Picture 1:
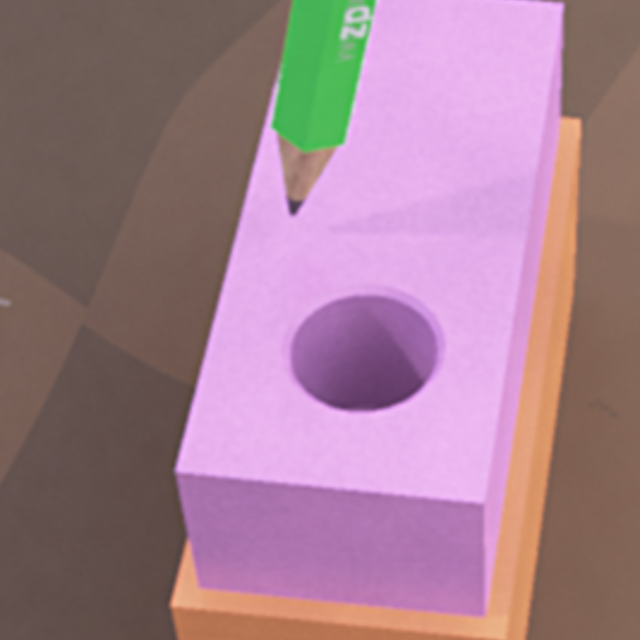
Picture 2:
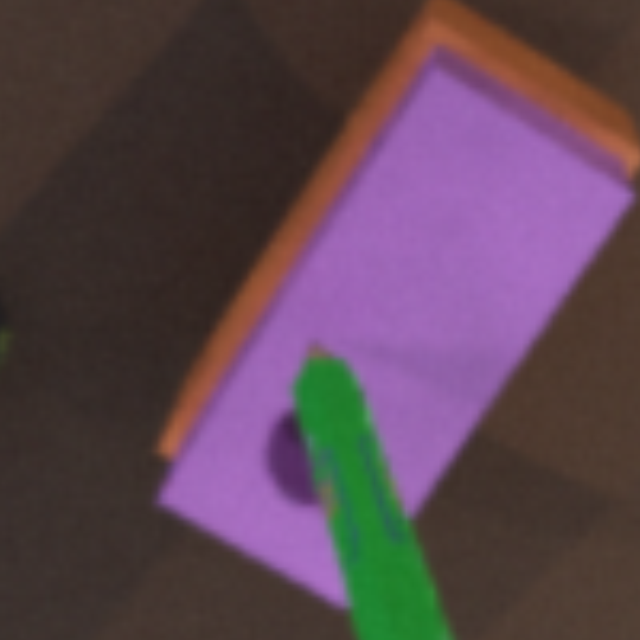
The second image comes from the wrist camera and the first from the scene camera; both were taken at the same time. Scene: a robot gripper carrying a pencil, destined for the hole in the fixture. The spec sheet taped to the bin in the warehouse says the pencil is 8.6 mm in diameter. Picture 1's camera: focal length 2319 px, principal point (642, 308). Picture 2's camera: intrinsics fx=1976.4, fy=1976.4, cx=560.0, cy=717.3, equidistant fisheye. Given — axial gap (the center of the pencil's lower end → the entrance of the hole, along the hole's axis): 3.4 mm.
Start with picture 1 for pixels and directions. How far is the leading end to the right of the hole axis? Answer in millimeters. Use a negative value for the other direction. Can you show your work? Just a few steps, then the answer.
Leading end at (292, 213), hole at (363, 347)
Gap along the axis ≈ 3.4 mm
Pushed straight in, it lands at (295, 234)
Its miss has a component of 58.0 px left
Scale that way ≈ 9.91 px/mm
Offset = 58.0 / 9.91 = 5.9 mm
So: -5.9

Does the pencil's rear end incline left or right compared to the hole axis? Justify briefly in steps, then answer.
Leading end at (292, 213)
20 mm back along its center line: (319, 80)
If it were straight, that would be at (278, 78)
The difference has a component of 40.9 px right
At about 10.53 px/mm, that's 40.9 / 10.53 = 3.9 mm
Its rear end leans asin(3.9 / 20) = 11° that way, so its leading end points left
So: Right

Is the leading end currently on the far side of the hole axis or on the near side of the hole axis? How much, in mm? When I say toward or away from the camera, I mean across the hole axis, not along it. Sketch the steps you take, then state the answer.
Picture 1: leading end at (292, 213), hole at (363, 347)
Picture 2: leading end at (312, 343), hole at (321, 457)
Let g be the gap along the axis, d the offset away from picture 1's camera, and s the offset to the right in picture 1
s ≈ -5.9 mm
In picture 1 it looks 14.3 mm out along the axis: 0.6 g + 0.8 d + 0.02 s = 14.3
In picture 2 it looks -13.9 mm out along the axis: 0.35 g - 0.93 d + 0.12 s = -13.9
Solving: g = 3.4 mm, d = 15.5 mm
So: Far side, 15.5 mm

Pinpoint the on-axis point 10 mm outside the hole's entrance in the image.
(359, 285)

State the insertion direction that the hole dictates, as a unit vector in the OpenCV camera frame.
[-0.05, 0.61, 0.79]

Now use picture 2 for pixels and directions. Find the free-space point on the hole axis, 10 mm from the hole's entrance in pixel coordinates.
(316, 484)

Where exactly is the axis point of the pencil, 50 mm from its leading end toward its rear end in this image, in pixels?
(366, 516)

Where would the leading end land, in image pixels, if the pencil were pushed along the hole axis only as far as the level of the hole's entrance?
(314, 336)

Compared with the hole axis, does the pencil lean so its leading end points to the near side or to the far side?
Near side

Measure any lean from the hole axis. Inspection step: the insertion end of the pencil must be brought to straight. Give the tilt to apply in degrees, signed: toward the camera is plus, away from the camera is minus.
-2°
